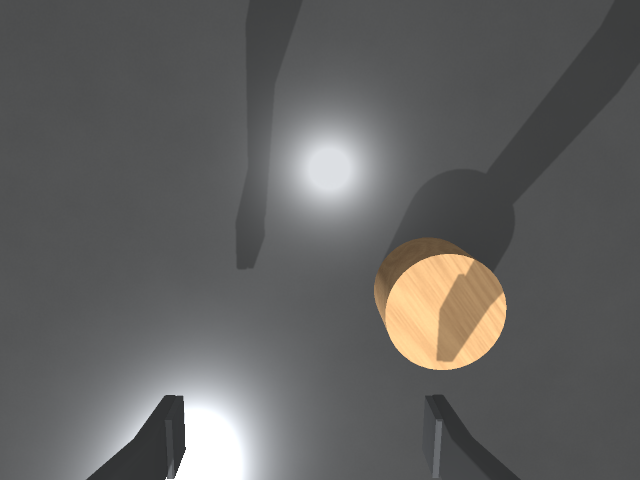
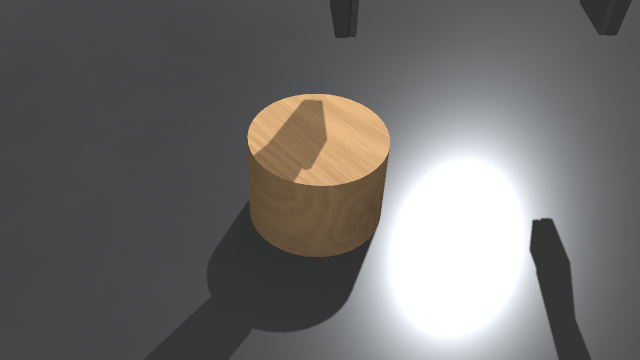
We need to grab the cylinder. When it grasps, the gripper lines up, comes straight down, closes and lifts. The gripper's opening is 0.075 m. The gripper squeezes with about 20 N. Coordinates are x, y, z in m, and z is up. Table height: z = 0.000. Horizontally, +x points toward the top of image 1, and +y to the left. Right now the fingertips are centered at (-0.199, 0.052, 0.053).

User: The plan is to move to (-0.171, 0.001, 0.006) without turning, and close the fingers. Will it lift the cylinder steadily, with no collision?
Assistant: Yes.

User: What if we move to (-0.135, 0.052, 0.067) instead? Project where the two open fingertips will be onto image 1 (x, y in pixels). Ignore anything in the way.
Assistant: (159, 228) and (445, 230)
